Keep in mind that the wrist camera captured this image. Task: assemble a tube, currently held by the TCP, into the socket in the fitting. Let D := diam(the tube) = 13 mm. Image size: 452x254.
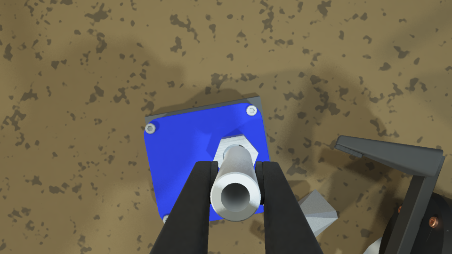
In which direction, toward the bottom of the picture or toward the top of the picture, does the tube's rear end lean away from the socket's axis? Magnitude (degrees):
up, 1.8°
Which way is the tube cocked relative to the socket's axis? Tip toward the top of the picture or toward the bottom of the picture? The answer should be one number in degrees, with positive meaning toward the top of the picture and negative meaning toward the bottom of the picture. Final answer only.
-1.8
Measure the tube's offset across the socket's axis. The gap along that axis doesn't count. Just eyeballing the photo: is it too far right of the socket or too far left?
It's too far right.
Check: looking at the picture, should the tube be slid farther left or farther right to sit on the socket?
Farther left
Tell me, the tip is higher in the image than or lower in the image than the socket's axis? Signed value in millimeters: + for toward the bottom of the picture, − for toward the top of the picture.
-3.2
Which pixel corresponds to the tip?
(237, 159)
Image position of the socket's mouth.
(235, 156)
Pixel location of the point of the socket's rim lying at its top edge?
(235, 144)
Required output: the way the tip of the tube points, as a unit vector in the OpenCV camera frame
[0.05, -0.03, 1.00]
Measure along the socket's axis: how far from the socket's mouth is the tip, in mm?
Unclear when looking along the axis: about 14 to 33 mm. A look from the side would settle it.
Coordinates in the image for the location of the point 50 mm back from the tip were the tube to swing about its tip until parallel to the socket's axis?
(238, 186)
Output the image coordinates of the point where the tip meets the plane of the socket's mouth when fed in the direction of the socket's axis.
(237, 151)
